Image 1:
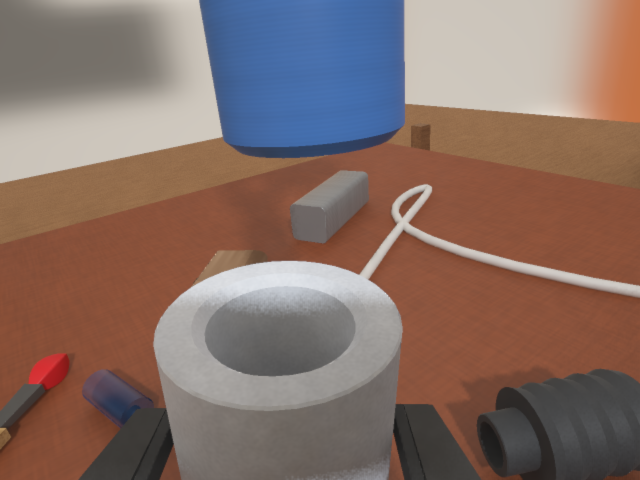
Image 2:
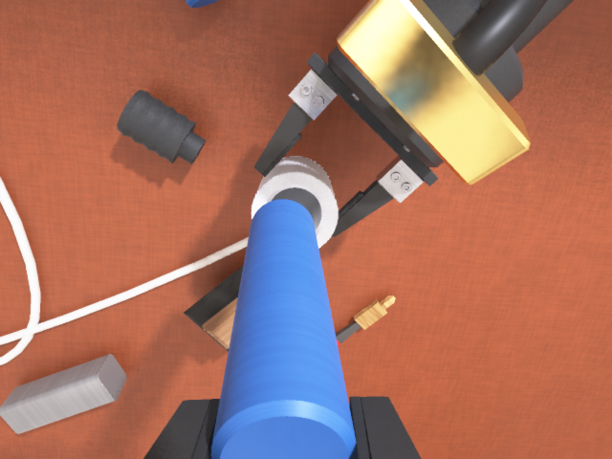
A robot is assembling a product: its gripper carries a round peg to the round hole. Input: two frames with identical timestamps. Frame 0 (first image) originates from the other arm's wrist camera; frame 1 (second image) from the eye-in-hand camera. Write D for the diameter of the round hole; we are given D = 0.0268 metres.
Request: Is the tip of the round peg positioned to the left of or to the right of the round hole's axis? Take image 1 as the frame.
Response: Right
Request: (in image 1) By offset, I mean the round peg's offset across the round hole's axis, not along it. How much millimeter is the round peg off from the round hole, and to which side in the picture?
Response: 6.4 mm to the right
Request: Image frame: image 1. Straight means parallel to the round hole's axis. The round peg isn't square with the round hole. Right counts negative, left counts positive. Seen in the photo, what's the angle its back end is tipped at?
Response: 5°
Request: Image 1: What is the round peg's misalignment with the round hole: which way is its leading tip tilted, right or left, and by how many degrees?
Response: Right, 5 degrees
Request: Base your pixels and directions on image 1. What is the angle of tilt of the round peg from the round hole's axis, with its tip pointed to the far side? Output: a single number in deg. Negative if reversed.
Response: -1
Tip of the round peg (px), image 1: [314, 140]
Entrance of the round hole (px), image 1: [280, 315]
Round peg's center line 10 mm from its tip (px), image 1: [308, 67]
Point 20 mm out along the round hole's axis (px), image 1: [275, 209]
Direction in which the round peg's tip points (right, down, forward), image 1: [0.09, 0.91, 0.39]
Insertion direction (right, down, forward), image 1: [0.00, 0.91, 0.41]
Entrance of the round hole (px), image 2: [294, 215]
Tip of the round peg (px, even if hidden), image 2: [282, 227]
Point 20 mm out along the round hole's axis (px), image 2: [294, 228]
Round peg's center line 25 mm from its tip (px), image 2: [282, 255]
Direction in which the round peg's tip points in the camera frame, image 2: [-0.06, -0.40, 0.91]
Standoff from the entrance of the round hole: 30.9 mm
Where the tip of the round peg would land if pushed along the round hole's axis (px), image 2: [285, 206]
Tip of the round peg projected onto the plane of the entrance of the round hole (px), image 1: [316, 314]
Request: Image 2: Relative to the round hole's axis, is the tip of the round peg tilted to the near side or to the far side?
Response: Near side
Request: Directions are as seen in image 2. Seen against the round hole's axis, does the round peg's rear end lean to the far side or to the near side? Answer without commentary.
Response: Far side
